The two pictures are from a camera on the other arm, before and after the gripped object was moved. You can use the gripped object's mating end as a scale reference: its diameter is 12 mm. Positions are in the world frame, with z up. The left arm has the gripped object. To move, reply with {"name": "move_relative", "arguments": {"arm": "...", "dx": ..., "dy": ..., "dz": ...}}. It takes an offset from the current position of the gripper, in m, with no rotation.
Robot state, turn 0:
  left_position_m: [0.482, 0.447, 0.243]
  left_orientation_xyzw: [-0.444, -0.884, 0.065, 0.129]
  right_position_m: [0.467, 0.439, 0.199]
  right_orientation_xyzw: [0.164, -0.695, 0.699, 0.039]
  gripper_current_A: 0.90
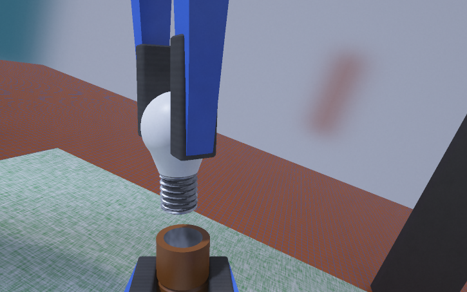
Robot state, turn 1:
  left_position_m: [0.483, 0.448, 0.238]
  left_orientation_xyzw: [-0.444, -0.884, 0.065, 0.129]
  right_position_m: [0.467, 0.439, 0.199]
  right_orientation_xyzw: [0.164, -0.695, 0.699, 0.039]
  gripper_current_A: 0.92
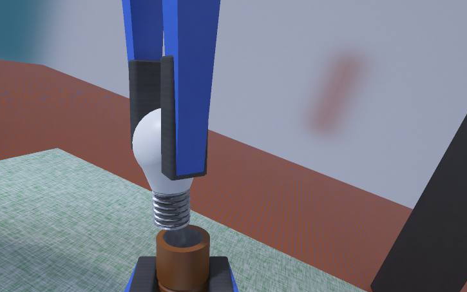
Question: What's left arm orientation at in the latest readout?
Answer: [-0.444, -0.884, 0.065, 0.129]
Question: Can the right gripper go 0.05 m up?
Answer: {"name": "move_relative", "arguments": {"arm": "right", "dx": 0.000, "dy": 0.000, "dz": 0.050}}
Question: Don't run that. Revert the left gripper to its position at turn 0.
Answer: {"name": "move_relative", "arguments": {"arm": "left", "dx": -0.001, "dy": -0.001, "dz": 0.005}}
